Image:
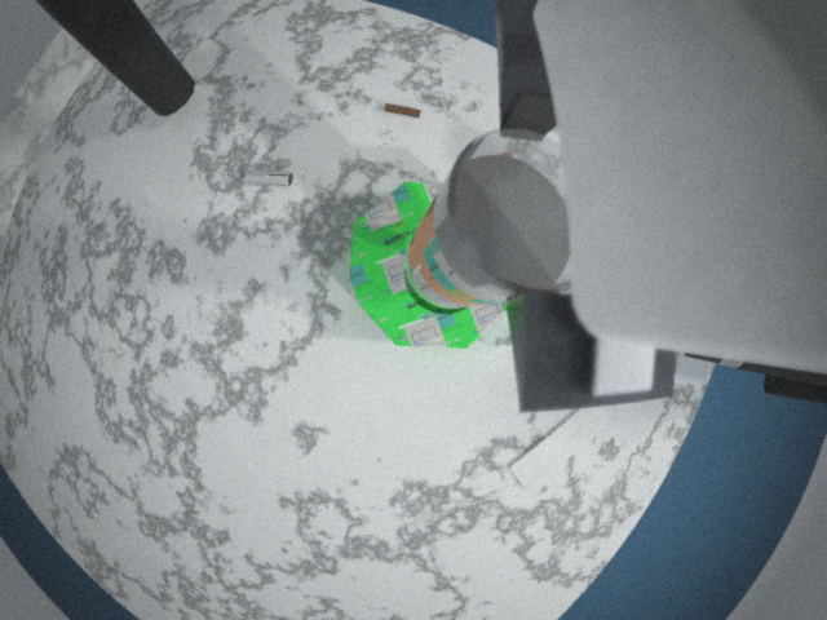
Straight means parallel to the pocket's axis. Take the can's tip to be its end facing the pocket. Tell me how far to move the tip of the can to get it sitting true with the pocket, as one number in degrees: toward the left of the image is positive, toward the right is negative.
-5°
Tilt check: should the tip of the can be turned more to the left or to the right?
right
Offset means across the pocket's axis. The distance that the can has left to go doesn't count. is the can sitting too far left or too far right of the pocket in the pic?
too far left
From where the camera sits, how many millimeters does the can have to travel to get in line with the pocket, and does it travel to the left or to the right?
2.3 mm, to the right
